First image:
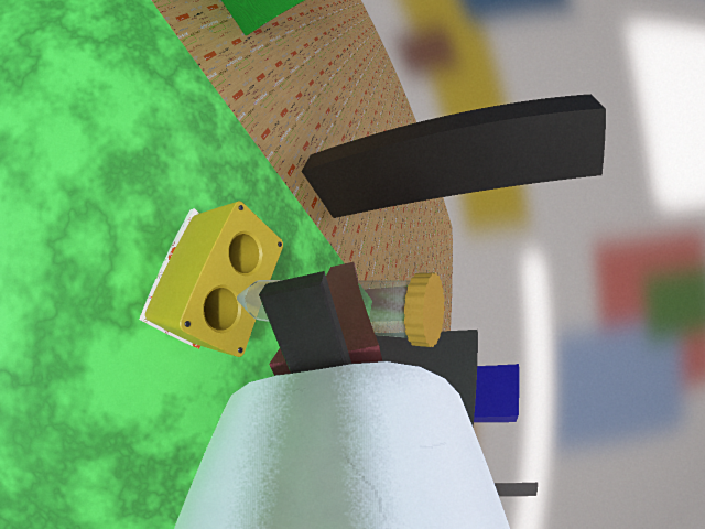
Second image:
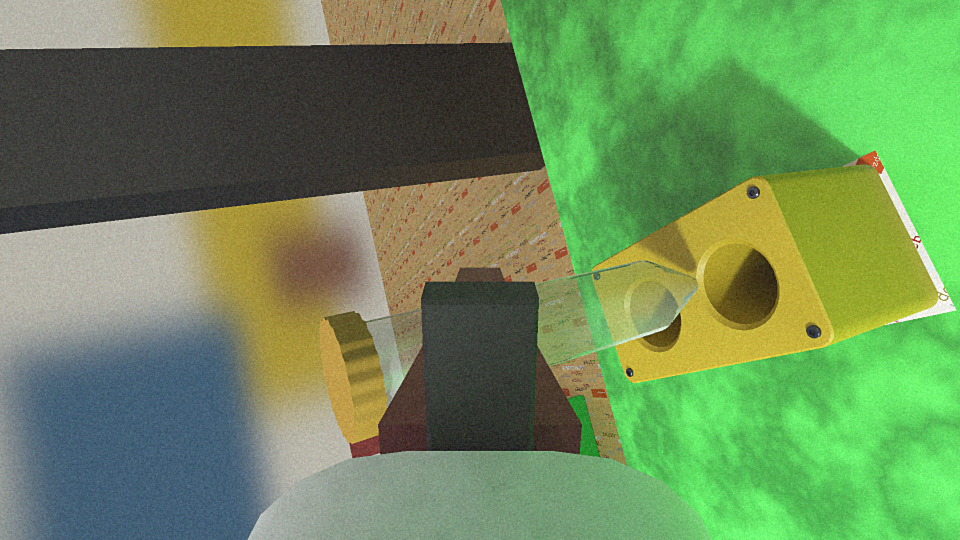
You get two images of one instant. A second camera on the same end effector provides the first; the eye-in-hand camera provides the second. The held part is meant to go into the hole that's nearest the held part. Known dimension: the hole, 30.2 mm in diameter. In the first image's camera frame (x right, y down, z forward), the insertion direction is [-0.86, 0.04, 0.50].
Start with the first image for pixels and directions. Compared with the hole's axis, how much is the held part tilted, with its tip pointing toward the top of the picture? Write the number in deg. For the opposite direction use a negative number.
+1

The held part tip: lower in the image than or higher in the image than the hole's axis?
Higher

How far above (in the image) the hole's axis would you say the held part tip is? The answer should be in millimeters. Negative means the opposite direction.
+8.8

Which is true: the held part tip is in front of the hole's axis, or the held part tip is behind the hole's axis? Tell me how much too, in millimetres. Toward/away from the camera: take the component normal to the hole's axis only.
9.0 mm behind

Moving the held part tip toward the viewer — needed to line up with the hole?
Yes

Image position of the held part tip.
[240, 298]

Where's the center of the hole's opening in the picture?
[223, 309]

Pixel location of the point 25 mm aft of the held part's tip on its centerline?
[263, 300]

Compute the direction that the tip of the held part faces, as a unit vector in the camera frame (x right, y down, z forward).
[-0.84, 0.03, 0.54]

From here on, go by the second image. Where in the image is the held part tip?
[691, 284]

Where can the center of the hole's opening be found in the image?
[734, 284]

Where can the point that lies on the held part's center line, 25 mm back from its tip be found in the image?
[644, 296]

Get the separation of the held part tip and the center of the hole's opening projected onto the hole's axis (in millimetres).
7.9

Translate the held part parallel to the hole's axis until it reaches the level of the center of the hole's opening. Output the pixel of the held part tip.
[705, 280]

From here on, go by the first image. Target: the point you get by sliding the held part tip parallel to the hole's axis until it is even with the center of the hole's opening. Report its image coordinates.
[233, 297]
